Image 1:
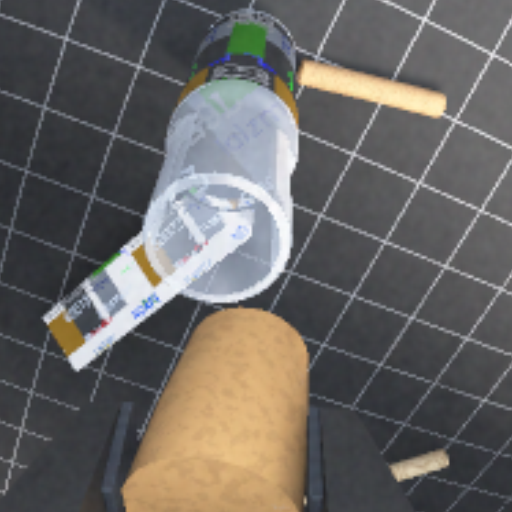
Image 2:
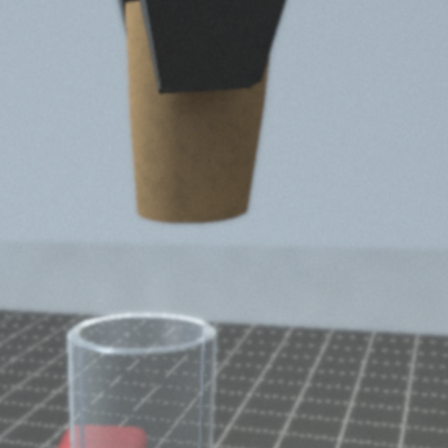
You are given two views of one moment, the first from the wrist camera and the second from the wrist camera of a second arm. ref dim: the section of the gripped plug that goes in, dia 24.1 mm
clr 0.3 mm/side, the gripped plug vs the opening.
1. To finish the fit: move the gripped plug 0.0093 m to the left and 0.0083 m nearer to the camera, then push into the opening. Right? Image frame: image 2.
Not yet. Swing the gripped plug's back end 6.1 deg further from the camera, pivoting on its tip. Then make that move, and push it straight in.
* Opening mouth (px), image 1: (216, 242)
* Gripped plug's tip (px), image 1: (248, 357)
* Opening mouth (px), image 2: (141, 331)
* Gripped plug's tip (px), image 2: (191, 210)
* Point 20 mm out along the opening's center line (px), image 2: (141, 226)
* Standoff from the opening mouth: 0.0216 m
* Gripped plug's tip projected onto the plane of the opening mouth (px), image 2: (188, 320)
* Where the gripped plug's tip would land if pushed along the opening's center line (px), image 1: (253, 287)
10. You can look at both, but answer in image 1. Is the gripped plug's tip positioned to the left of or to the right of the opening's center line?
Right
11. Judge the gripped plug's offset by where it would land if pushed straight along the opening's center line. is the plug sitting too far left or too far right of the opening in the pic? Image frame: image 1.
too far right
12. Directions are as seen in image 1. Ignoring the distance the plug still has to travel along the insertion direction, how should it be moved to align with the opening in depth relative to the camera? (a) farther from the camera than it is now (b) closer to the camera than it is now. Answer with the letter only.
b
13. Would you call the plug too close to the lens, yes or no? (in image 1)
No
